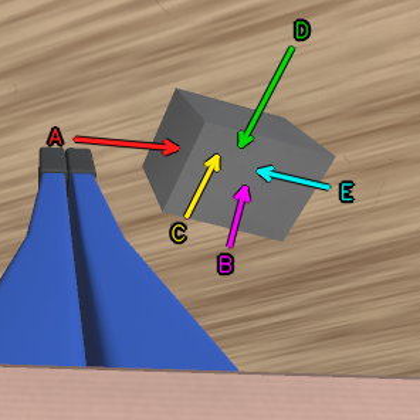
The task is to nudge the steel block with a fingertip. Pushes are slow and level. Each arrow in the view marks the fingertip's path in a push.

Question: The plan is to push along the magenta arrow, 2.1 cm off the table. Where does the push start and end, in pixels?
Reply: From (229, 245) to (245, 187)

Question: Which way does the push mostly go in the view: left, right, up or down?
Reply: up

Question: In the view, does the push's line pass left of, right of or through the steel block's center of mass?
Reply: Right of it

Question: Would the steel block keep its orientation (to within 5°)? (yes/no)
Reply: no
